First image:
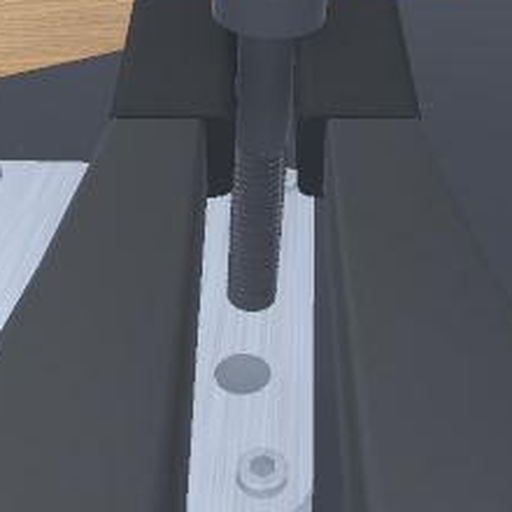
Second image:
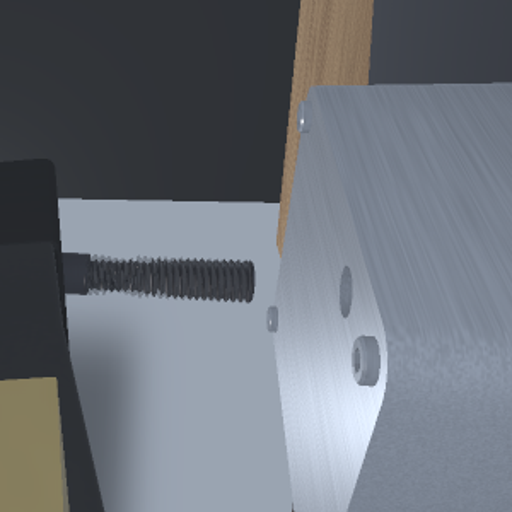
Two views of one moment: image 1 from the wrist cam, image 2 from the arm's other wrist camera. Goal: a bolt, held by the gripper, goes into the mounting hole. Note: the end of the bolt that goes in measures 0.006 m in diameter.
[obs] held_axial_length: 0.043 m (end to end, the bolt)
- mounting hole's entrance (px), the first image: [242, 373]
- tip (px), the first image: [251, 295]
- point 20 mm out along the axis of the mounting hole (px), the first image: [241, 239]
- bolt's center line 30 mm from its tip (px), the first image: [264, 75]
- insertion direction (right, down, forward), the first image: [0.00, 0.91, 0.41]
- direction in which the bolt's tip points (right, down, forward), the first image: [-0.05, 0.88, 0.47]
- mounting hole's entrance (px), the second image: [345, 292]
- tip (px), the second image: [251, 281]
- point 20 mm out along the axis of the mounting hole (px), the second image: [190, 285]
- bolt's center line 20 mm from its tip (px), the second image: [102, 274]
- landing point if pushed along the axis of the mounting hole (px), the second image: [347, 285]
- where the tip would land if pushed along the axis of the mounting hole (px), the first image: [252, 374]
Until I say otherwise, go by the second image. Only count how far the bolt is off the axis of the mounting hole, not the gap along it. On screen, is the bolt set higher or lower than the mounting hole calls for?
higher
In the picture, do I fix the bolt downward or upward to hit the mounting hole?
Fix it downward in the picture.
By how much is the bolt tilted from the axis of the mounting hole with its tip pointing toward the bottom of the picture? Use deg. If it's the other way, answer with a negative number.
0
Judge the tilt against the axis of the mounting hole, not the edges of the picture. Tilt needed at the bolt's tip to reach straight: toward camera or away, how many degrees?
Toward, 5°
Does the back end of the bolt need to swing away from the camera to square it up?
Yes
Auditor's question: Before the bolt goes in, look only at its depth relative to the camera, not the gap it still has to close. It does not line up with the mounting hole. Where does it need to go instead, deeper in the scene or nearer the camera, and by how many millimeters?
Deeper in the scene, 0.8 mm
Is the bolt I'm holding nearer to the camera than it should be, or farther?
It's nearer than it should be.
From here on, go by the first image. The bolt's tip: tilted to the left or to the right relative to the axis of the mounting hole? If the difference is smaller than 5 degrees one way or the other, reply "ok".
ok
